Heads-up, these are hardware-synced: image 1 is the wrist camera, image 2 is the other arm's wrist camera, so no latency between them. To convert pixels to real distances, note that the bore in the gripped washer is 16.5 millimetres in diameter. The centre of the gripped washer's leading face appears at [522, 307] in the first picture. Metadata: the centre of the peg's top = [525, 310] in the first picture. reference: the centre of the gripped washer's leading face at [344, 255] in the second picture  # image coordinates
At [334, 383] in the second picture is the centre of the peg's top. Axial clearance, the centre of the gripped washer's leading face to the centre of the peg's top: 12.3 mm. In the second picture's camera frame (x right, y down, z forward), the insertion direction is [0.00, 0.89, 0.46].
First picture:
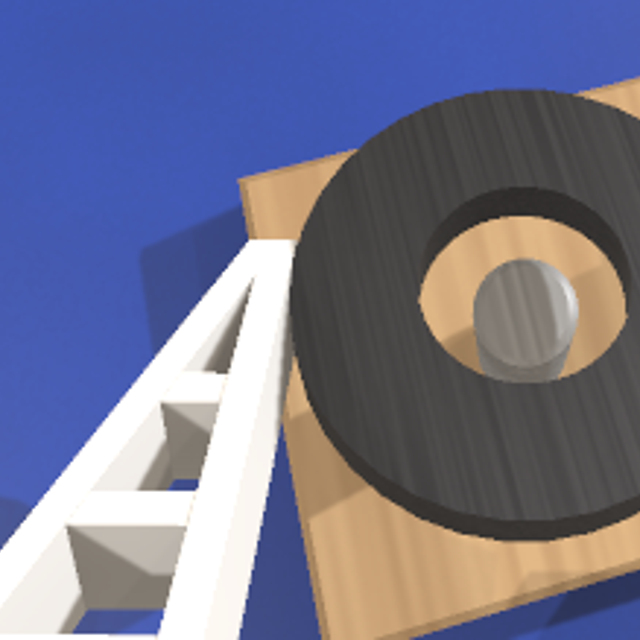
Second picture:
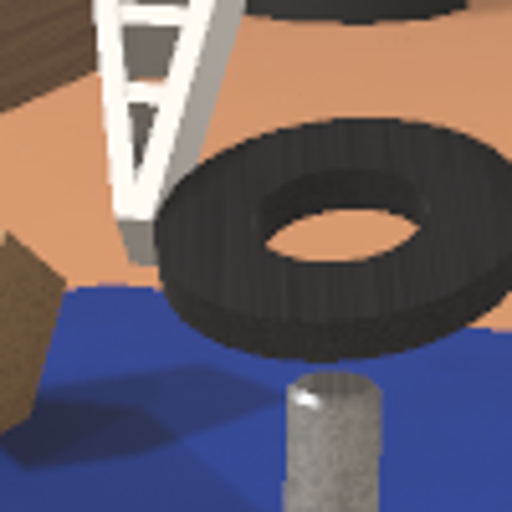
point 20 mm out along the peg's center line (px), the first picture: [529, 266]
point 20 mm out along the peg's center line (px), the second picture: [337, 180]
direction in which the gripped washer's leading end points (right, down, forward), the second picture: [0.11, 0.72, 0.69]
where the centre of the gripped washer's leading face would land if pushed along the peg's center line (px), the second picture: [341, 378]
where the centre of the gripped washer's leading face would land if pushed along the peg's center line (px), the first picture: [521, 330]
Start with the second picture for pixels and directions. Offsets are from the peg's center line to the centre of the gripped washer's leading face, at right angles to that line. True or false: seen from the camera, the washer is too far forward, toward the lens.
False
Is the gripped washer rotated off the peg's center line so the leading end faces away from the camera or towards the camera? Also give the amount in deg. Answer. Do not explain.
16° away
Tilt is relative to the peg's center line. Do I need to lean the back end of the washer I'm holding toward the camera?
No.
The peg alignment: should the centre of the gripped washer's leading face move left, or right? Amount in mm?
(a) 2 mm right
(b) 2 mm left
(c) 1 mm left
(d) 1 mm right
c
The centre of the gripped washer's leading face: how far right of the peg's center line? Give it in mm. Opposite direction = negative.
1
